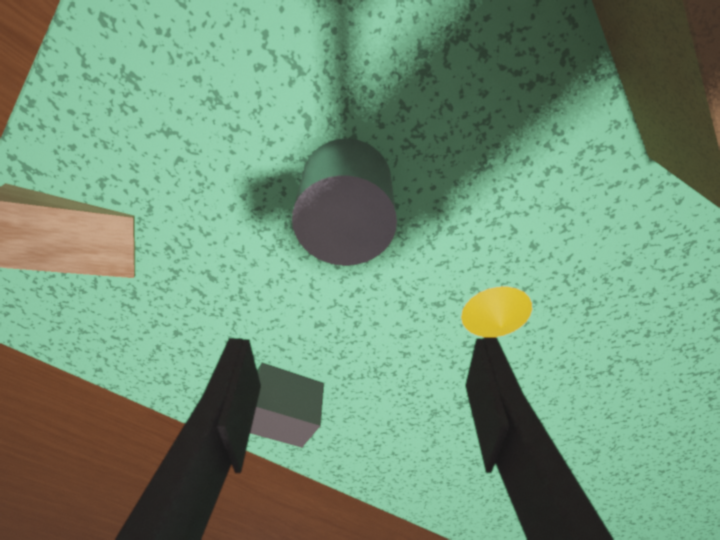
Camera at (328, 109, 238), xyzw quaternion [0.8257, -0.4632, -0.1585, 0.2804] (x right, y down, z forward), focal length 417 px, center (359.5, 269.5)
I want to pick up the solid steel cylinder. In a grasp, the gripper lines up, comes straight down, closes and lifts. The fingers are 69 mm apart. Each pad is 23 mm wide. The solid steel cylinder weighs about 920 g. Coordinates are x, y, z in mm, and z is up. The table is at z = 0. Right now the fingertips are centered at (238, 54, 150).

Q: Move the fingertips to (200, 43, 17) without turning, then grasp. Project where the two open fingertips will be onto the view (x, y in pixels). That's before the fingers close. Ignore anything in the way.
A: (291, 236) and (400, 235)

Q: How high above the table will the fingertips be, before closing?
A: 17 mm

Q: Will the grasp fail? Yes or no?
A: Yes

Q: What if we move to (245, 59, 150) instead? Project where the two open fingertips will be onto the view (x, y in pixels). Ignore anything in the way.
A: (250, 343) and (473, 342)

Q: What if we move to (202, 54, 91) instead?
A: (251, 308) and (395, 308)

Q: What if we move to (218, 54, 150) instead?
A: (233, 394) and (432, 394)

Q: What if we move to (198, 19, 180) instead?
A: (286, 531) and (489, 530)
